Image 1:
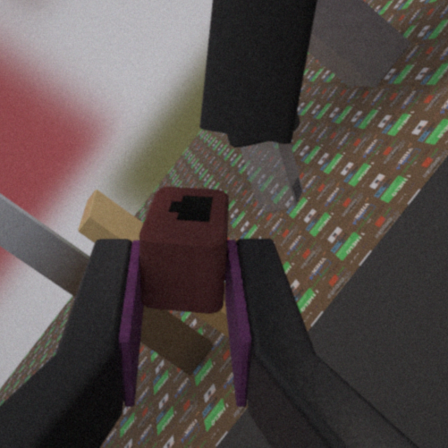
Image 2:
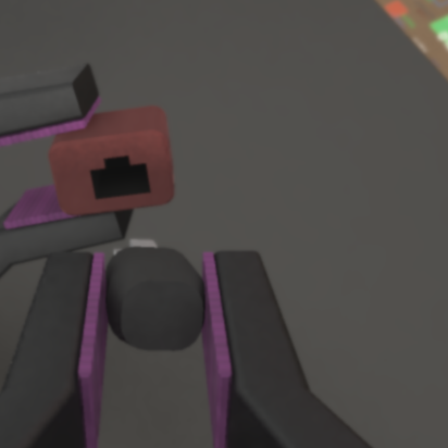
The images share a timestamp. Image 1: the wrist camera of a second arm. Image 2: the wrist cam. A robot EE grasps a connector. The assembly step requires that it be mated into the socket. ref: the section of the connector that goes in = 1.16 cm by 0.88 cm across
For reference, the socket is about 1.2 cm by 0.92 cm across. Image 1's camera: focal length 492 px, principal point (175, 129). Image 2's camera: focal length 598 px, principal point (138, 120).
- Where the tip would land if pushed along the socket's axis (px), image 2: (140, 258)
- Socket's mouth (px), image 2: (120, 181)
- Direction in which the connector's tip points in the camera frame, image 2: [-0.10, 0.00, 0.99]
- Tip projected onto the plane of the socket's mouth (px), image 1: (284, 211)
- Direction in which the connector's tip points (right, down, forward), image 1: [0.29, 0.95, 0.08]
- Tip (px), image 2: (140, 264)
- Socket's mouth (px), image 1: (195, 207)
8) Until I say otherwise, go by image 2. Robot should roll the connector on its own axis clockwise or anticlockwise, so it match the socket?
anticlockwise
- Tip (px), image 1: (285, 201)
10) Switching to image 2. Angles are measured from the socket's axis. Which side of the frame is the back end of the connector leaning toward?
Right
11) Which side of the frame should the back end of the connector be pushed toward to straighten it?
Left
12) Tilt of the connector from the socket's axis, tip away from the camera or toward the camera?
Away
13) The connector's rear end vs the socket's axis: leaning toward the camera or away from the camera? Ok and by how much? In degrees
Toward, 21°
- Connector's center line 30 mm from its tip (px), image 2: (158, 307)
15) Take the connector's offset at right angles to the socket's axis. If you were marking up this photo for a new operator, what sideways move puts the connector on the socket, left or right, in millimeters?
Left, 6 mm
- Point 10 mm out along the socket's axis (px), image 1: (196, 166)
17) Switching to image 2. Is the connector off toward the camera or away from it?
away
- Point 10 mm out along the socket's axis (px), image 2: (117, 203)
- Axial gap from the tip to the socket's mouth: 2 mm
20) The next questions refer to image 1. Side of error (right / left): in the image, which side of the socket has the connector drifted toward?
Right
